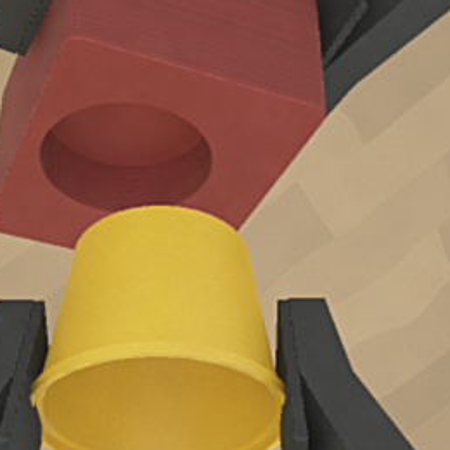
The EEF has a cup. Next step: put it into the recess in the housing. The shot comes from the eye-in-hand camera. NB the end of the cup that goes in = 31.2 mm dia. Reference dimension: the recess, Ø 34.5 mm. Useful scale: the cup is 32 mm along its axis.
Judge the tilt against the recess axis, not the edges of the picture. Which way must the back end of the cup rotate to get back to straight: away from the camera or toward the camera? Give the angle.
Away from the camera, 2°
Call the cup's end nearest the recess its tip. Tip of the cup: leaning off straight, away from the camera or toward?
Away
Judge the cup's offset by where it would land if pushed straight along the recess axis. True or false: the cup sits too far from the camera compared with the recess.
False
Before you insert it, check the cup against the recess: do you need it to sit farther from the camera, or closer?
Farther
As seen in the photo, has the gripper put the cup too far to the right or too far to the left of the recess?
It has put it too far to the right.
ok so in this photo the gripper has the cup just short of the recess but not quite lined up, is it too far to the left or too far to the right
too far to the right
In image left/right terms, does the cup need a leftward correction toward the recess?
Yes
